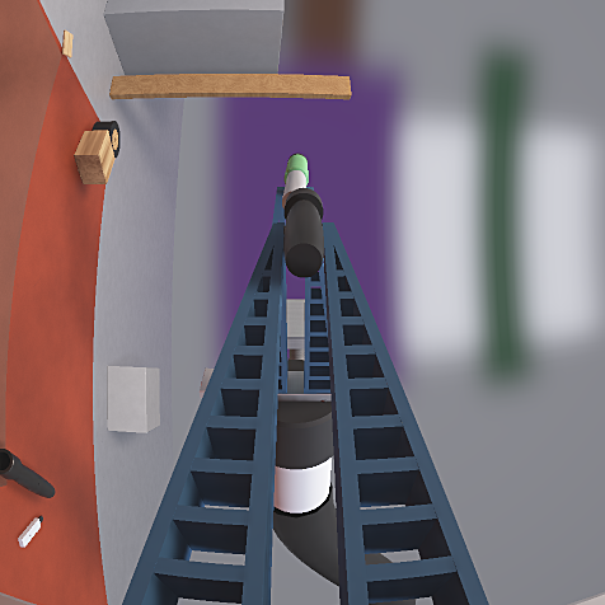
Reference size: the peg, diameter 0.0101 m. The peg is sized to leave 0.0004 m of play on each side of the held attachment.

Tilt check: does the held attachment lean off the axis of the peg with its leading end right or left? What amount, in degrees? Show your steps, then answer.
Leading end at (303, 205)
50 mm back along its center line: (303, 241)
If it were straight, that would be at (303, 241)
The difference has a component of 0.0 px right
At about 3.35 px/mm, that's 0.0 / 3.35 = 0.0 mm
Its back end leans asin(0.0 / 50) = 0° that way
=> 0°
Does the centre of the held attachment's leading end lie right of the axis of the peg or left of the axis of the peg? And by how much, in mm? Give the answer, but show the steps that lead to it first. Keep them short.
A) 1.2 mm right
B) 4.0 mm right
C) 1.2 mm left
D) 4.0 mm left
Leading end at (303, 205), peg at (294, 202)
Gap along the axis ≈ 4.9 mm
Pushed straight on, it lands at (303, 203)
Its miss has a component of 9.6 px right
Scale that way ≈ 2.42 px/mm
Offset = 9.6 / 2.42 = 4.0 mm
=> B
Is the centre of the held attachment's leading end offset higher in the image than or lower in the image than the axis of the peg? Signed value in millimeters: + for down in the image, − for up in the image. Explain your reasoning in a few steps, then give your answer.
Leading end at (303, 205), peg at (294, 202)
Gap along the axis ≈ 4.9 mm
Pushed straight on, it lands at (303, 203)
Its miss has a component of 0.5 px down in the image
Scale that way ≈ 2.37 px/mm
Offset = 0.5 / 2.37 = 0.2 mm
=> 0.2
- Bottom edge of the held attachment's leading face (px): (303, 223)
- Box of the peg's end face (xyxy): [281, 191, 306, 214]
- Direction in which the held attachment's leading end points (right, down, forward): [0.00, -0.22, 0.98]
